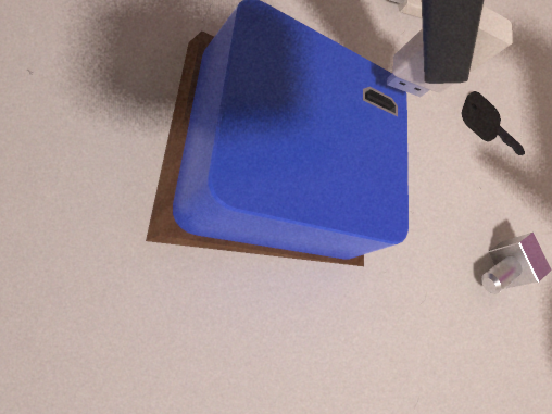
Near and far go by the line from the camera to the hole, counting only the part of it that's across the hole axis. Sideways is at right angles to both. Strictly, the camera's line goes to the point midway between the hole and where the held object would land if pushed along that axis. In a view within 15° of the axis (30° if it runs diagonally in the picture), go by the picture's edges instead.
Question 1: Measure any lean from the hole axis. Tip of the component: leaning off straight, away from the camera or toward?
Away

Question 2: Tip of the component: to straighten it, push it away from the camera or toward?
Toward
